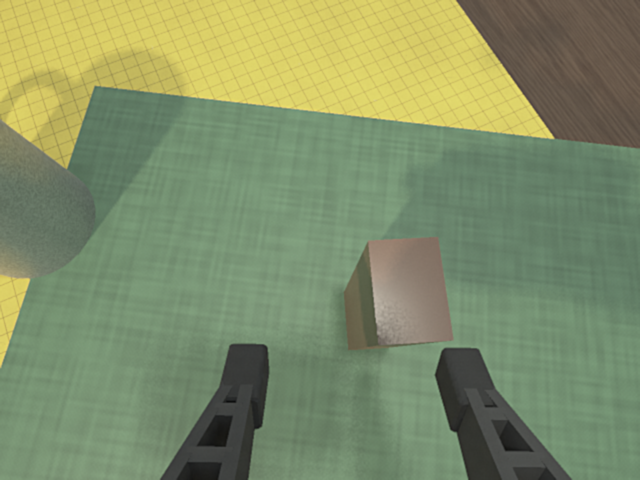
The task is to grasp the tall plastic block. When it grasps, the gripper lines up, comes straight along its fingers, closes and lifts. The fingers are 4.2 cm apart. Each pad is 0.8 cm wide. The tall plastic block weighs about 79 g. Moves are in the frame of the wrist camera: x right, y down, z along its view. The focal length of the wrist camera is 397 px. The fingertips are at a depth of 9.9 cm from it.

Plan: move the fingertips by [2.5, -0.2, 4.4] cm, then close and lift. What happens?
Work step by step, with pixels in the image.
Open fingertips: [354, 316] and [470, 318]
Their height above the table: 9.3 cm
Way in: clear.
The fingers overlap it by 1.7 cm from their tips.
Width at the pads: 2.4 cm
Once gripped, the pads press on it head-on.
Weight: about 79 g
Center of mass: [381, 308]
The pads can hold that.
Answer: It's held firmly, and lifts cleanly.

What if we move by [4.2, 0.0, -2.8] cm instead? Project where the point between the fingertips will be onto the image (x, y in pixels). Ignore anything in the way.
[603, 408]

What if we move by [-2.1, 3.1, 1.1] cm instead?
[274, 458]

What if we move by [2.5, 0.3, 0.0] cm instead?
[452, 373]

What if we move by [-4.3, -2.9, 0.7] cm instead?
[189, 243]
